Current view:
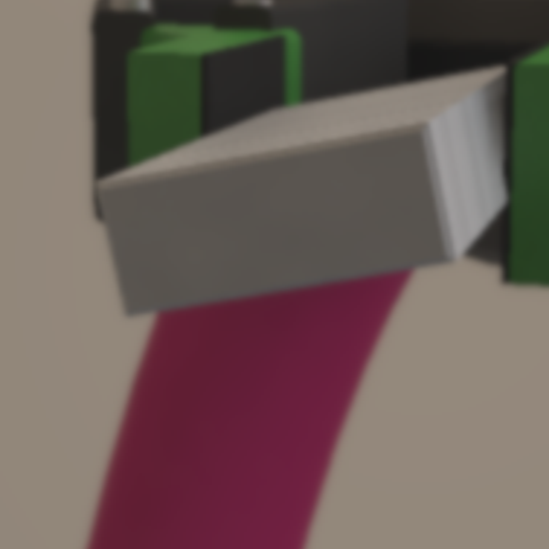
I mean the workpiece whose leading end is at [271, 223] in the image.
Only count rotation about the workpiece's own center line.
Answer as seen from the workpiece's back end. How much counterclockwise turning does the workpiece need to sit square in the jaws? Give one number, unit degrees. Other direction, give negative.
12
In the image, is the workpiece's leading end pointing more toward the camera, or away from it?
toward
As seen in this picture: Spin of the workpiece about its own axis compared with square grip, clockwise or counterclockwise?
counterclockwise
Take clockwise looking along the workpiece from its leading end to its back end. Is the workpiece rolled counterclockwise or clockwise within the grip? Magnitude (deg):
counterclockwise, 12°
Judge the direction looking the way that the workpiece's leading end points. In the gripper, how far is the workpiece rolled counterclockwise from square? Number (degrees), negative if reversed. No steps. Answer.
-12
